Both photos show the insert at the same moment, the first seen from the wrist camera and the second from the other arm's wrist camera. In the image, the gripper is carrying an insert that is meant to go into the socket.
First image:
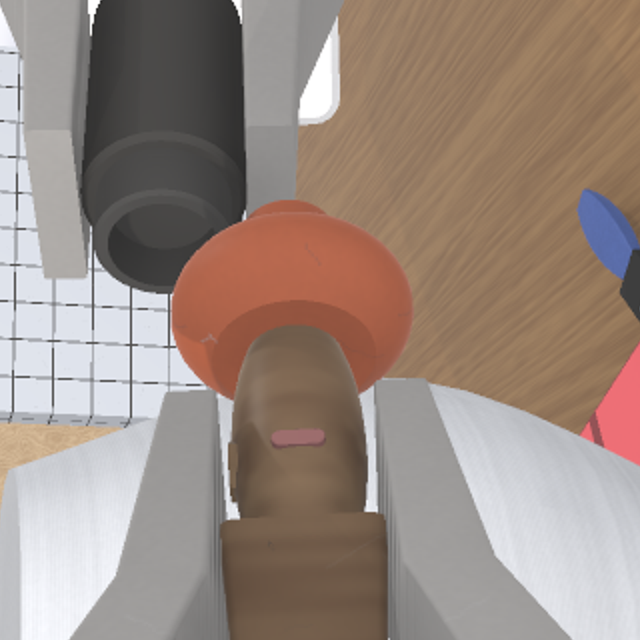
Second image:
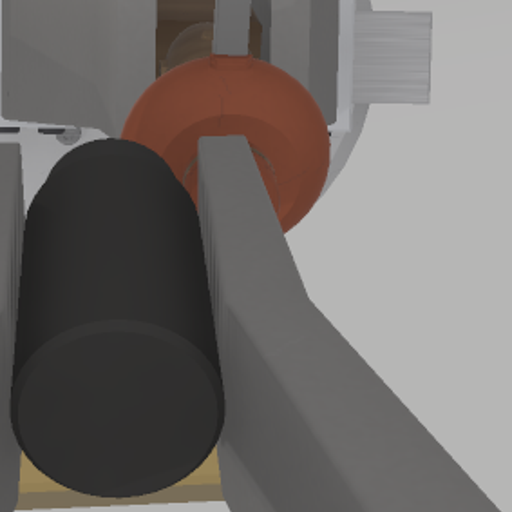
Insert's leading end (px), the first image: (287,234)
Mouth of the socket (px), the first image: (163,246)
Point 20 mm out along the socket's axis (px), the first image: (159,401)
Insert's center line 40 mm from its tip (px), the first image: (306,587)
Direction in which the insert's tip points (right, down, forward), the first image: [-0.02, -0.77, 0.63]
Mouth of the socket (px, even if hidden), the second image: (111,198)
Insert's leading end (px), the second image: (233,206)
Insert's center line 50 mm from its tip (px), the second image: (197,10)
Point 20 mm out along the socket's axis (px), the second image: (108,113)
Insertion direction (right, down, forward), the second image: [0.00, 0.43, -0.90]
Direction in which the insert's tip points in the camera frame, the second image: [0.00, 0.46, -0.89]
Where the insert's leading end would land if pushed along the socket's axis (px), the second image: (233,207)
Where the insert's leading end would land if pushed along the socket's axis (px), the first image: (287,232)

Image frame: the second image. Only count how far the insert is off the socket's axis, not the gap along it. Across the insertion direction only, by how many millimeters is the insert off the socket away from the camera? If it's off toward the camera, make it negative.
+2.4 mm

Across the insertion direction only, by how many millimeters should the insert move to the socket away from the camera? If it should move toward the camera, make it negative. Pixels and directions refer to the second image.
-2.4 mm

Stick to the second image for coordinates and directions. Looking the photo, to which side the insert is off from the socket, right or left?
Right

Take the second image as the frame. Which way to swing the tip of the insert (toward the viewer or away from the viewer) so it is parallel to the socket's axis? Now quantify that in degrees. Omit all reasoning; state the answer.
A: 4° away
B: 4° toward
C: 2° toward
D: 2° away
C

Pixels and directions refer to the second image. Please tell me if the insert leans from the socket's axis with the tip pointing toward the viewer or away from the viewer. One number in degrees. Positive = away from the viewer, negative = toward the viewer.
2

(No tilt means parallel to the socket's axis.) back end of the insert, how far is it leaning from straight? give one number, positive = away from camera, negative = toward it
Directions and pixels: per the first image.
+2°

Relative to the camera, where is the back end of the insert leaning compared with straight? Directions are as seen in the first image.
Away from the camera
